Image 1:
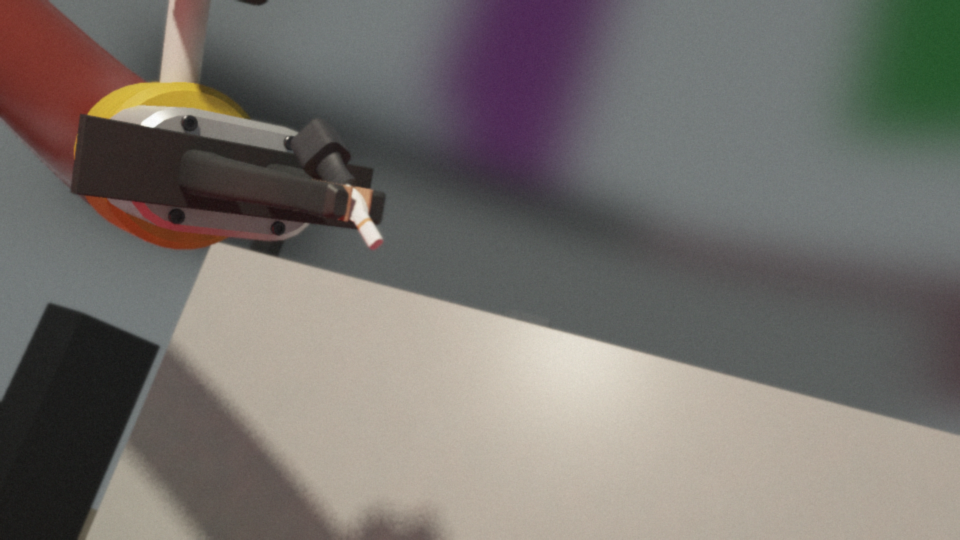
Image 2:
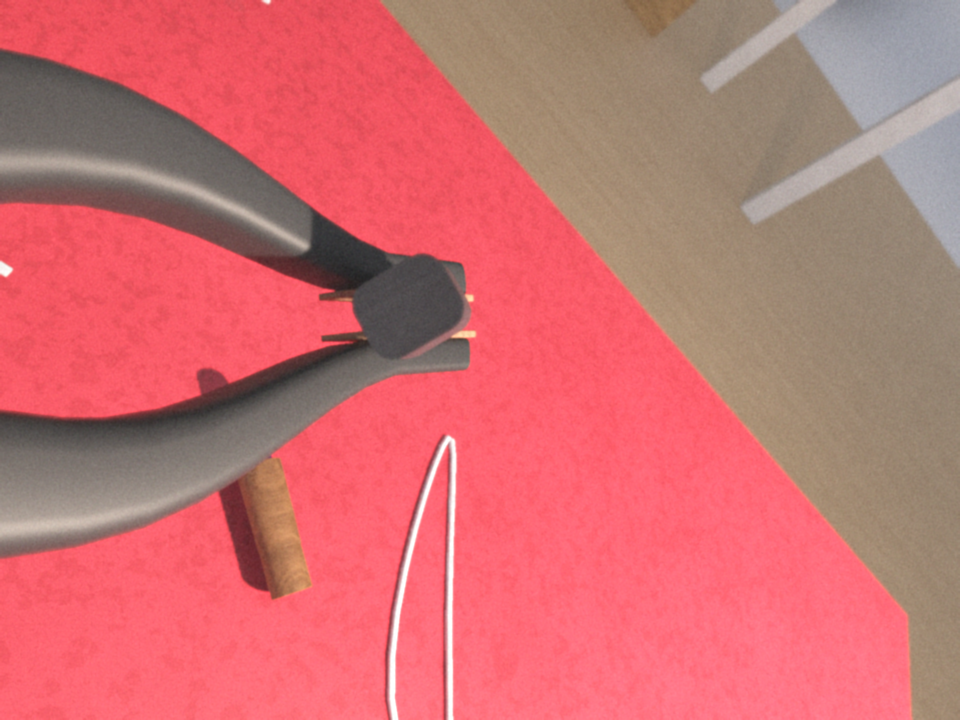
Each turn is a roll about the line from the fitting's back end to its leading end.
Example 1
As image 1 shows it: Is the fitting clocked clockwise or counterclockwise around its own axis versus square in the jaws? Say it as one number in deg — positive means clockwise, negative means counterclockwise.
26
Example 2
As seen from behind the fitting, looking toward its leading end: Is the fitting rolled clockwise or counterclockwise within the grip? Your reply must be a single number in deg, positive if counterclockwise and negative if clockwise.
26
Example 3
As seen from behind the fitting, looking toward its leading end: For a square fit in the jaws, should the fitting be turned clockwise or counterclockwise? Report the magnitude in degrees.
26° clockwise
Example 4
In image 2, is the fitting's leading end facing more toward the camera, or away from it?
Away
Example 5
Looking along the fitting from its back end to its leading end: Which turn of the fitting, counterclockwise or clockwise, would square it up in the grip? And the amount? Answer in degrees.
26° clockwise
